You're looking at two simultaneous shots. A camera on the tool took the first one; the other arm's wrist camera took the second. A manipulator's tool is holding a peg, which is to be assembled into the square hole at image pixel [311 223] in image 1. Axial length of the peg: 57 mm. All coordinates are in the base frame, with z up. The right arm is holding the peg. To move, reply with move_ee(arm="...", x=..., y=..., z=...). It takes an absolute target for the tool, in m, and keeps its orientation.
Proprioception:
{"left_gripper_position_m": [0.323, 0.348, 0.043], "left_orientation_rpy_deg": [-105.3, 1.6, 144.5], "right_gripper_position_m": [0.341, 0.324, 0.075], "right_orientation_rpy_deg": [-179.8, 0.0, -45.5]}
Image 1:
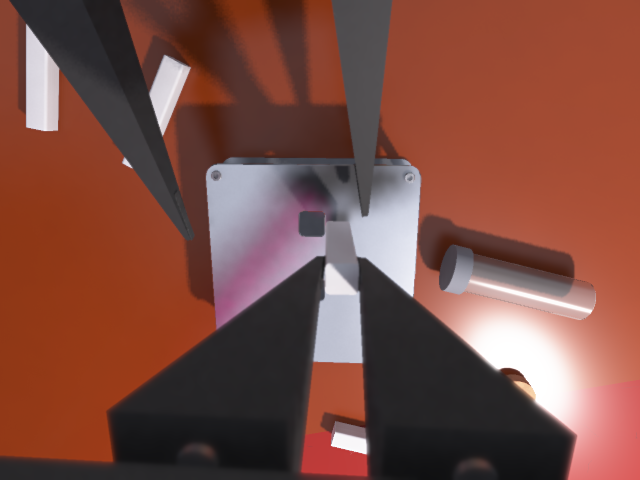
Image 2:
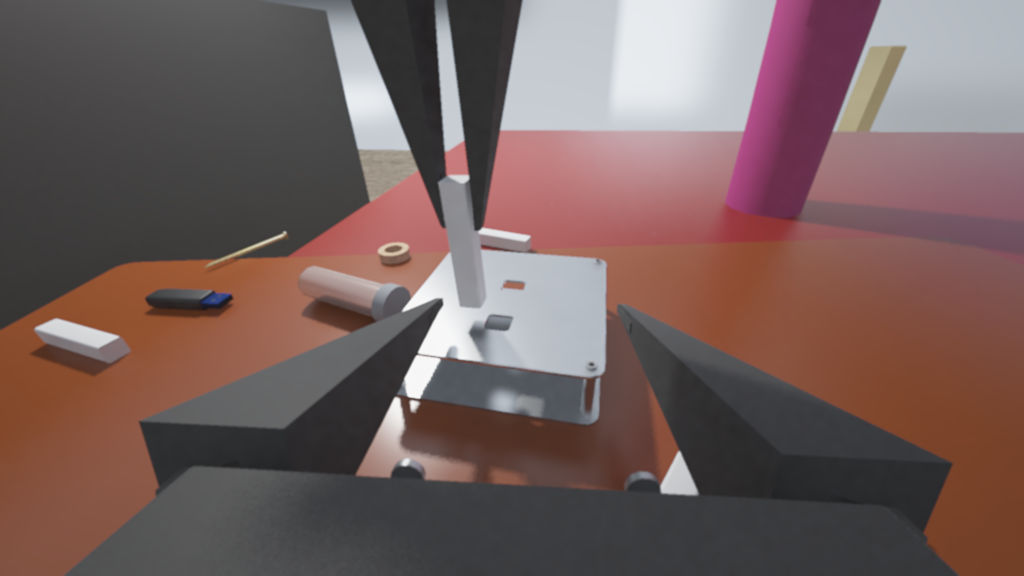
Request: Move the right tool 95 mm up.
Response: move_ee(arm="right", x=0.341, y=0.324, z=0.170)

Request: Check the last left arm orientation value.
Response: [-105.3, 1.6, 144.5]
